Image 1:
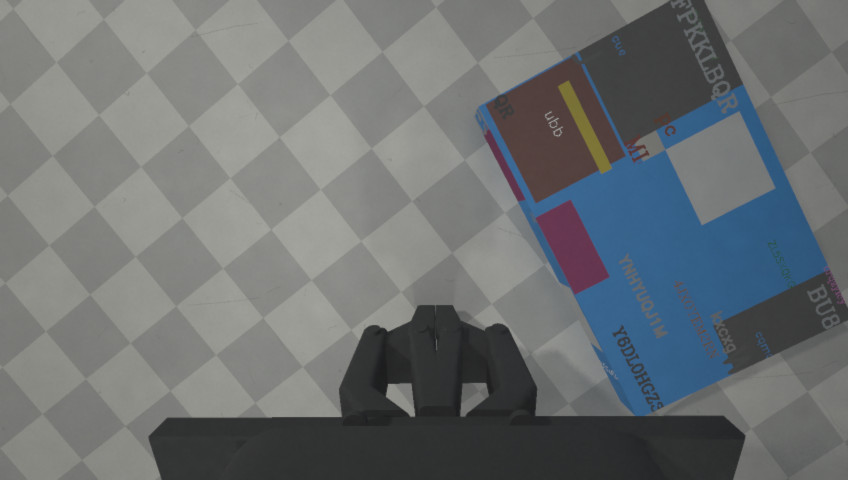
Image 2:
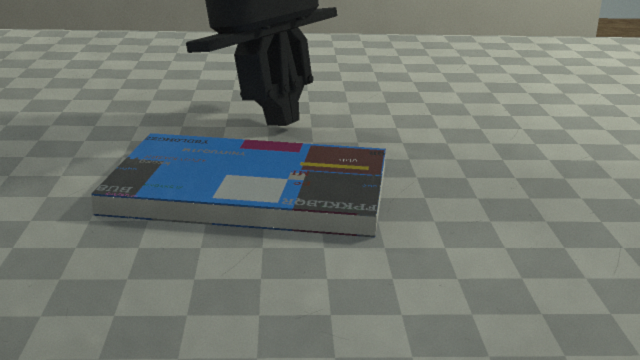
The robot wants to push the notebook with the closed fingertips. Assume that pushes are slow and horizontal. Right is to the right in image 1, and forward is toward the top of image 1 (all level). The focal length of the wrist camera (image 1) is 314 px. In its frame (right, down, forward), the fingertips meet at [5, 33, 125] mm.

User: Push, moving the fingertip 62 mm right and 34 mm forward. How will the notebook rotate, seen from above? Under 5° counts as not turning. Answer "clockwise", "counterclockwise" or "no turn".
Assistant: no turn

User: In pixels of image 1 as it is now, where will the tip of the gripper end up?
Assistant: [597, 236]
